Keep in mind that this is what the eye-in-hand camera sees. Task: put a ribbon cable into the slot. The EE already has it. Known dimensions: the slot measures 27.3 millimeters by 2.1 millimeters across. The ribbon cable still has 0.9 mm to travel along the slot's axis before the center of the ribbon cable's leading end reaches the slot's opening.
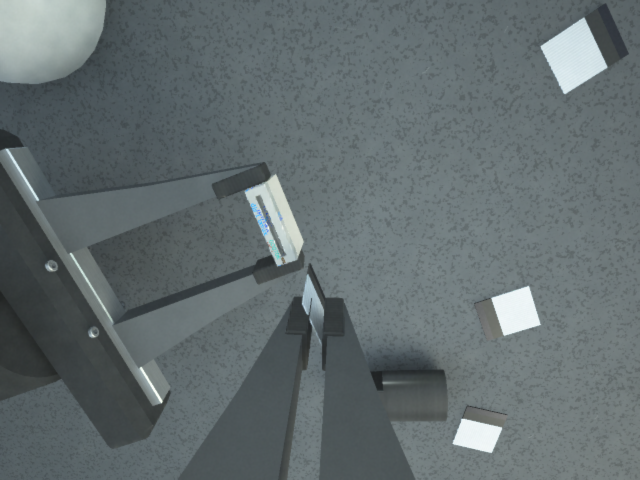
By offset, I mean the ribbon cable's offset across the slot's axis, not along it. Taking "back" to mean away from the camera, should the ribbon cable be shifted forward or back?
forward

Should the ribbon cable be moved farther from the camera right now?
No

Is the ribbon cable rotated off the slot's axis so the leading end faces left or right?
left

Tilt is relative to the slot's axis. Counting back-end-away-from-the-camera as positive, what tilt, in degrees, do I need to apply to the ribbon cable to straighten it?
-2.1 degrees

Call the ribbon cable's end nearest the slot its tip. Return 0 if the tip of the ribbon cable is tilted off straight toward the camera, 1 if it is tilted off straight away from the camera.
0

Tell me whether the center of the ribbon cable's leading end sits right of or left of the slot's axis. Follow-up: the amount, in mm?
28.4 mm right

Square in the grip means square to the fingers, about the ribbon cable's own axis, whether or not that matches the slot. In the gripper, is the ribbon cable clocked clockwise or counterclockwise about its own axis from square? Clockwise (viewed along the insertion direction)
counterclockwise

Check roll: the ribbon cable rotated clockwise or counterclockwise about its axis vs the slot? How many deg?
0.1° counterclockwise

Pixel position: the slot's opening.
x=271, y=226

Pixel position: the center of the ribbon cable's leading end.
x=320, y=289

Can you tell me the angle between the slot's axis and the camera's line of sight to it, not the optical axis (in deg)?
20.8

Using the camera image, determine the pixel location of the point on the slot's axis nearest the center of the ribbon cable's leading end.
x=270, y=227

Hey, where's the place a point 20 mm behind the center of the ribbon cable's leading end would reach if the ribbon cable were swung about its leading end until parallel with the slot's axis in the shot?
x=316, y=313

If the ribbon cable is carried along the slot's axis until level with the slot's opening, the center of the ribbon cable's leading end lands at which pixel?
x=321, y=288

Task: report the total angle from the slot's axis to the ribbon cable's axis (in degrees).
3.1
